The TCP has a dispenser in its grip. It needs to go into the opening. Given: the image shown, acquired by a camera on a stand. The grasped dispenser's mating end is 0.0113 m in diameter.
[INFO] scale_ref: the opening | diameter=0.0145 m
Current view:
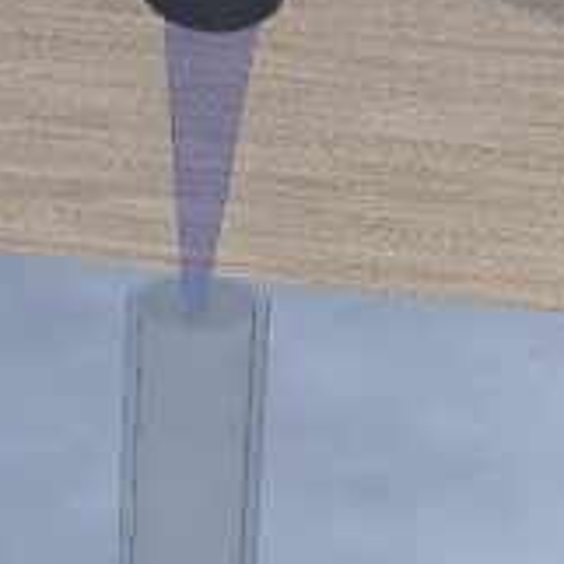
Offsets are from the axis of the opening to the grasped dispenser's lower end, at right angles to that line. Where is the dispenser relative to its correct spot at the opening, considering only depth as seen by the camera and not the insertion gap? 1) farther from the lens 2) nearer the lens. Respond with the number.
2
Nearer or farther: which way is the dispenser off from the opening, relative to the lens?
Nearer
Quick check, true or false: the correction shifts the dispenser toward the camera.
False
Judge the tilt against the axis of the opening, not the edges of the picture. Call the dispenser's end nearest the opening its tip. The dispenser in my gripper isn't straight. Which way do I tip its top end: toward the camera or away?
Away from the camera.
